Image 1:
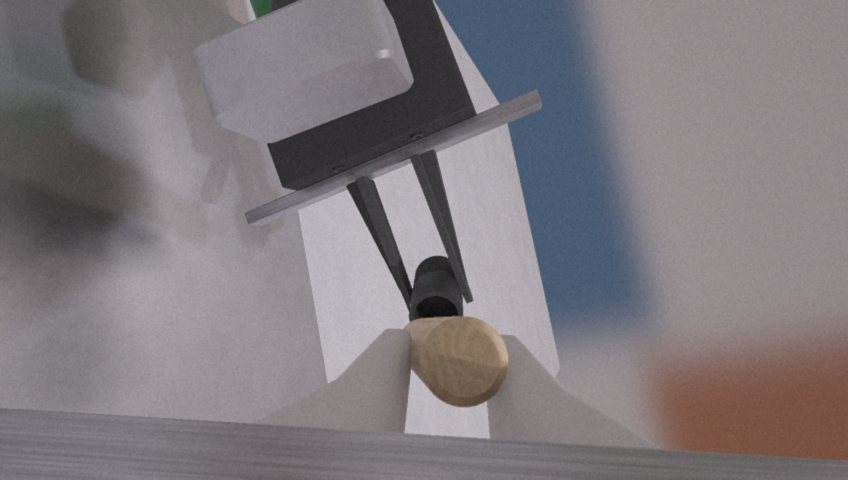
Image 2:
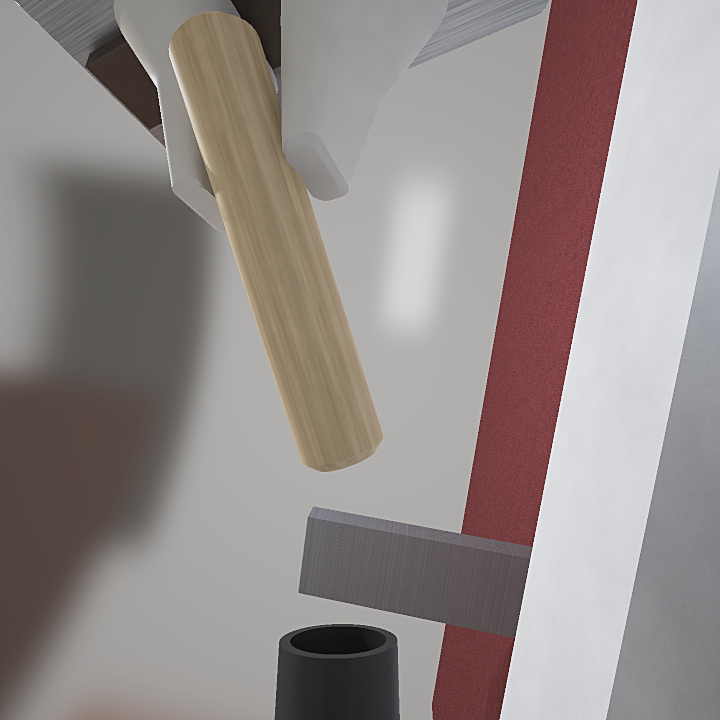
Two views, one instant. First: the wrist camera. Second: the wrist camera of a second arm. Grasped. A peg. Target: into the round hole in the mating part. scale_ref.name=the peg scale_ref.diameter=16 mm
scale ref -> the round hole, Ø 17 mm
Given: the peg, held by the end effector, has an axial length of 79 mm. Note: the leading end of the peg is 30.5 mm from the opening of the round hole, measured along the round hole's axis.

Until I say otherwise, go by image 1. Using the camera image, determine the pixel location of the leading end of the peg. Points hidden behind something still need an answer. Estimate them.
(422, 343)

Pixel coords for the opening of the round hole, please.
(436, 316)

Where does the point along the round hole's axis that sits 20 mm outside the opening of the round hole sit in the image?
(434, 343)

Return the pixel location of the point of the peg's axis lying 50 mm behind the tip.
(444, 352)

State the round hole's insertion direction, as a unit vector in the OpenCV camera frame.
[0.05, -0.33, 0.94]

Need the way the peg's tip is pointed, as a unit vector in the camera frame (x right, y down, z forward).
[-0.10, 0.15, 0.98]

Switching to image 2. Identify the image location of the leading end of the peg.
(346, 457)

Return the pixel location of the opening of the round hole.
(338, 638)

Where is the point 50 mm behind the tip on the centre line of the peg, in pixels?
(263, 198)

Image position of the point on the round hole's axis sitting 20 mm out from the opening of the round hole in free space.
(340, 517)

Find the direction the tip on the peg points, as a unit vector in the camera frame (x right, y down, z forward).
[0.30, 0.95, 0.05]

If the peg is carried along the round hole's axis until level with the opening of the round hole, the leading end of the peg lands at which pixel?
(343, 651)

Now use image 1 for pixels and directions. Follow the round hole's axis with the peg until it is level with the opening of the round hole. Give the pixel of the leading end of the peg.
(426, 301)

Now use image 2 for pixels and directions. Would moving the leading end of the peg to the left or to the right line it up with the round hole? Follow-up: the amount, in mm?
left, 0.9 mm

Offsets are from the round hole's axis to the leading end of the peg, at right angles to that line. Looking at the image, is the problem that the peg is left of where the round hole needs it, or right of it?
It's right of it.

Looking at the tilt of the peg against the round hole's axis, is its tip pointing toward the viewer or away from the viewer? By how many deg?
away, 23°

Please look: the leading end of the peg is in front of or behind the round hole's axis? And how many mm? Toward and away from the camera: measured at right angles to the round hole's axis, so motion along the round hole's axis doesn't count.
in front, 7.0 mm

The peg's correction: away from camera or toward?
Away from the camera.

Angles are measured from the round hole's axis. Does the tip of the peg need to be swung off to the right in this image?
No.

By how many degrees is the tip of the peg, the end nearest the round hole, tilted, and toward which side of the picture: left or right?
18° to the right
